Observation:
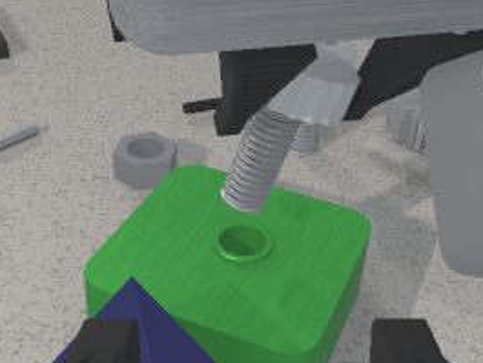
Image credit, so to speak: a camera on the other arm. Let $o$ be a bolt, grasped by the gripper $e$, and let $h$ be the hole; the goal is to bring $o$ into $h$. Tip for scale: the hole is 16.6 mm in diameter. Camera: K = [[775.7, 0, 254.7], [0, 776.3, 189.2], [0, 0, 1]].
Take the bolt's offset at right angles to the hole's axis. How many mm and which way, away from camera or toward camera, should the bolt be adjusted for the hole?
3.8 mm toward the camera.

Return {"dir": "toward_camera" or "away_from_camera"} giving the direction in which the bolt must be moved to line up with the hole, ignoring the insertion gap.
{"dir": "toward_camera"}

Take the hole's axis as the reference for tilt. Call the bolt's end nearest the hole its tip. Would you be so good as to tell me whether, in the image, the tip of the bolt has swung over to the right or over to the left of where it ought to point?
It has swung 17° over to the left.

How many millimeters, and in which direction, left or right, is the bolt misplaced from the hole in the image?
1.3 mm, left

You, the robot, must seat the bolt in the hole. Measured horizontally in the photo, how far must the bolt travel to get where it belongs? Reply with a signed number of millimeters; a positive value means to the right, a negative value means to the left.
+1.3 mm

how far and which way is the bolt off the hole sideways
1.3 mm left

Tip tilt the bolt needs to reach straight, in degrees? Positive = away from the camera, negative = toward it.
+8°
